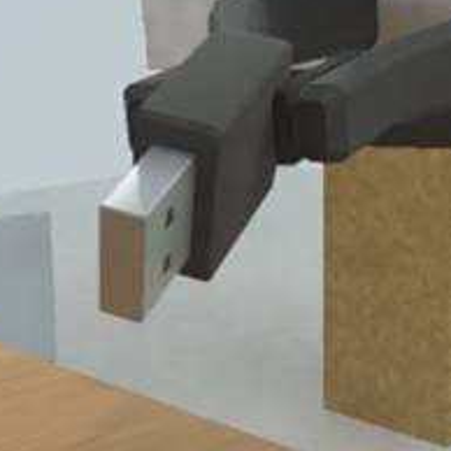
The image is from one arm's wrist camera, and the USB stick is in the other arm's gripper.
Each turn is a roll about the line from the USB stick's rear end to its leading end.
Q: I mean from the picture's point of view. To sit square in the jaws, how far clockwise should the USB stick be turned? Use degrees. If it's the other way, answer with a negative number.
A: -15

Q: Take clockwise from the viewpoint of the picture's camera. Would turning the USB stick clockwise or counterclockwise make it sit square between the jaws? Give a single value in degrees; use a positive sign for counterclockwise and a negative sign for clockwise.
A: 15

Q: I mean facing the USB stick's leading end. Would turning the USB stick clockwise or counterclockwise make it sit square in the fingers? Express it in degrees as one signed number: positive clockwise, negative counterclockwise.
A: -15

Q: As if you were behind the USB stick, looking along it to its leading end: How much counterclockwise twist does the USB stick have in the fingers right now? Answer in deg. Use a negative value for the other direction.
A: 15
